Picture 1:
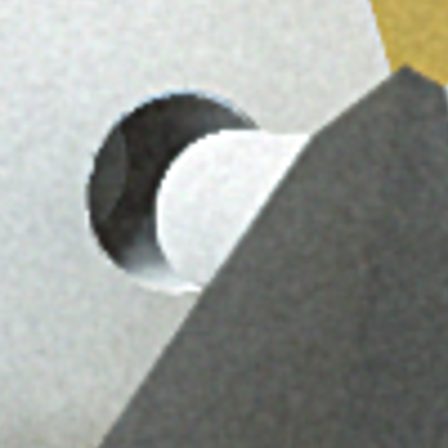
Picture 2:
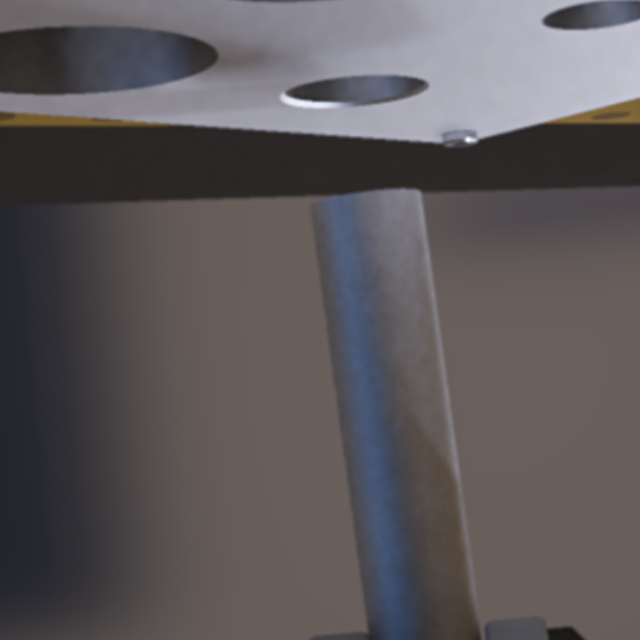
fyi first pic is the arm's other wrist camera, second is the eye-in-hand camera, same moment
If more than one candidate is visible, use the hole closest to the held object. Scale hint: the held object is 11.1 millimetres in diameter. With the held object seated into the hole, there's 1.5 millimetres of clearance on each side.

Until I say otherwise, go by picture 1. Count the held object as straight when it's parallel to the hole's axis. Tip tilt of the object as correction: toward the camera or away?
As correction, the tip should be tilted 2° toward the camera.

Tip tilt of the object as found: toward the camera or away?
As found, the tip is tilted 2° away from the camera.

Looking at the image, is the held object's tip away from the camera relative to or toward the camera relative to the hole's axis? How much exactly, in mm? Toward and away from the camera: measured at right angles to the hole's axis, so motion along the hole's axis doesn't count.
0.2 mm toward

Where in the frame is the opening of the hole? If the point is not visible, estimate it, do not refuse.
x=181, y=189

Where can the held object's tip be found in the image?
x=232, y=211

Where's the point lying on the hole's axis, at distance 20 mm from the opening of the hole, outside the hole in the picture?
x=290, y=208

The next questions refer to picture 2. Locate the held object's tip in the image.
x=365, y=199

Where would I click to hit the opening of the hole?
x=355, y=92

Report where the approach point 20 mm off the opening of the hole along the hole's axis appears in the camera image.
x=374, y=289

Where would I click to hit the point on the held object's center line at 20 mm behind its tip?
x=392, y=397

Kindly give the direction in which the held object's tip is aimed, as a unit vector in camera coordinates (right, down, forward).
[-0.14, -0.99, 0.01]

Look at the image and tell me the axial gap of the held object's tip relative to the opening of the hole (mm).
11.0

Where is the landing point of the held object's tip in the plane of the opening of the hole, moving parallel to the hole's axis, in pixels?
x=354, y=90

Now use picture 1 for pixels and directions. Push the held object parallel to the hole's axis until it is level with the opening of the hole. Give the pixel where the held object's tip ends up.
x=176, y=201

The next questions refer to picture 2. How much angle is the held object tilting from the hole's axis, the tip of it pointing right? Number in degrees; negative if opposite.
-2
